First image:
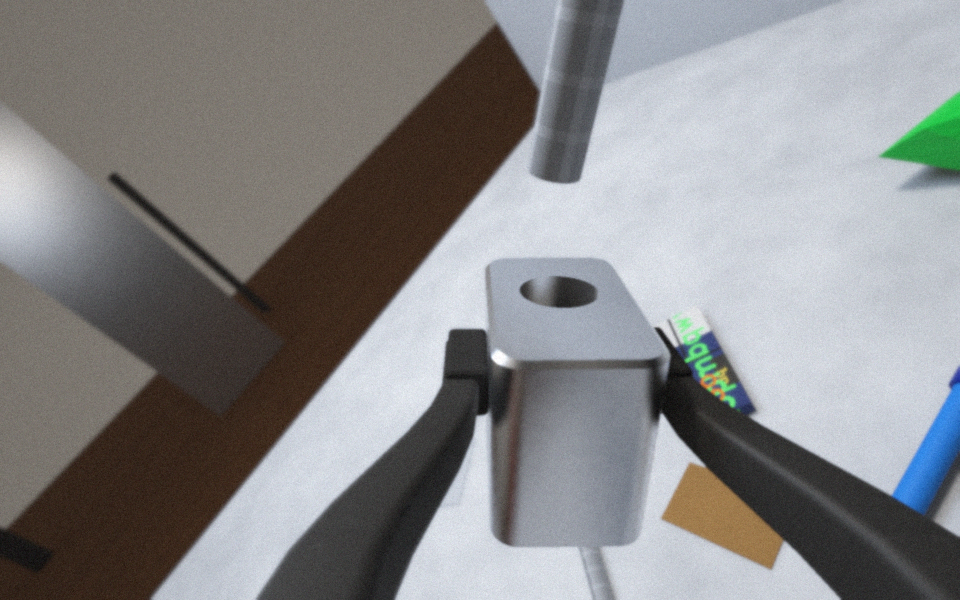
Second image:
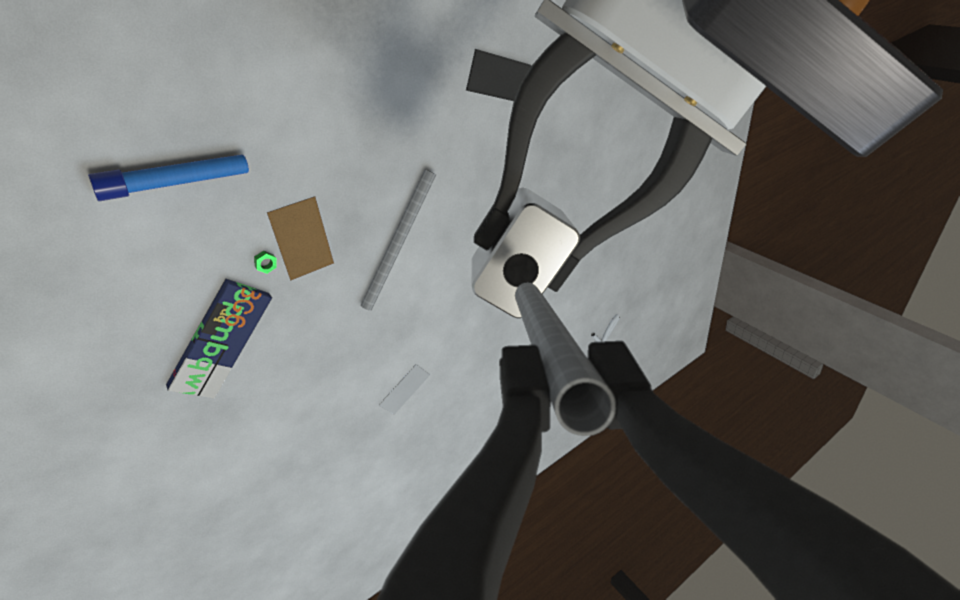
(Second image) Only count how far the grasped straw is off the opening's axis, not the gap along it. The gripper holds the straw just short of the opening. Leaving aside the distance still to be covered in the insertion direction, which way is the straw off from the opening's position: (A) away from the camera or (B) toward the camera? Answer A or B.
A
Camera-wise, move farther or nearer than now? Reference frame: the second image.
Nearer
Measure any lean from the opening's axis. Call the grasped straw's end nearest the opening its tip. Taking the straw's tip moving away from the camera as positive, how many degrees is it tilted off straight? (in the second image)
12°
